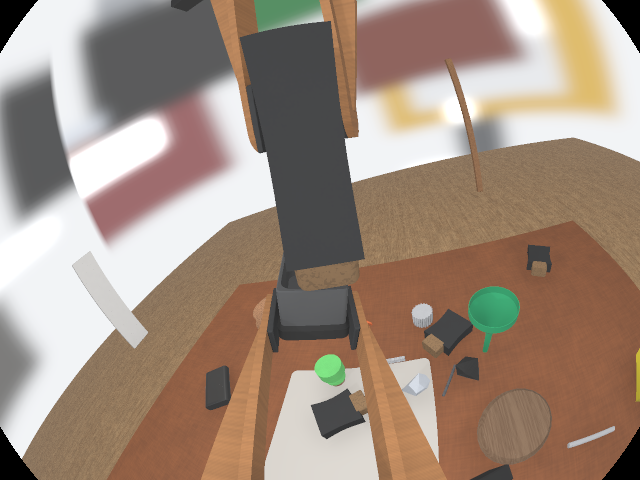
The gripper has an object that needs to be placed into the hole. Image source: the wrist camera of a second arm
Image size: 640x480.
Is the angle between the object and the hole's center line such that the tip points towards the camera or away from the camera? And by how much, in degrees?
0°
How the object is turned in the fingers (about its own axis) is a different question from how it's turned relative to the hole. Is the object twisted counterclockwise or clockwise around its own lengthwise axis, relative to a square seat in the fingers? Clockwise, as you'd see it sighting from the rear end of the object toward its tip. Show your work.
Across its tip, its midline runs from (301, 268) to (352, 260)
Square in the fingers, that would run from (303, 264) to (352, 265)
So it's rolled about 20° counterclockwise
Answer: Counterclockwise
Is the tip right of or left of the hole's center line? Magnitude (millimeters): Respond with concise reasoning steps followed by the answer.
Tip at (326, 264), hole at (311, 264)
Gap along the axis ≈ 2.0 mm
Pushed straight in, it lands at (326, 269)
Its miss has a component of 15.4 px right
Scale that way ≈ 2.6 px/mm
Offset = 15.4 / 2.6 = 5.9 mm
Answer: 5.9 mm right
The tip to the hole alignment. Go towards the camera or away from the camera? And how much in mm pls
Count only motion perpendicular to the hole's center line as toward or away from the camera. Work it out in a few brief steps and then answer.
Tip at (326, 264), hole at (311, 264)
Gap along the axis ≈ 2.0 mm
Pushed straight in, it lands at (326, 269)
Its miss has a component of 5.1 px towards the camera
Scale that way ≈ 1.32 px/mm
Offset = 5.1 / 1.32 = 3.9 mm
Answer: 3.9 mm away
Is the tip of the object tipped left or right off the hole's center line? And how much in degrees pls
8° right
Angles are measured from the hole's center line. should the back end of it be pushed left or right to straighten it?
right
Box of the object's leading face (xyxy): [300, 244, 359, 292]
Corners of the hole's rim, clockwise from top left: (287, 247), (334, 246), (344, 287), (279, 289)
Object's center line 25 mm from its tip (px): (315, 200)
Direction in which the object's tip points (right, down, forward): [0.16, 0.90, 0.41]
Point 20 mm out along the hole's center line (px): (309, 215)
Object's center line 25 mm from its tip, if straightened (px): (326, 198)
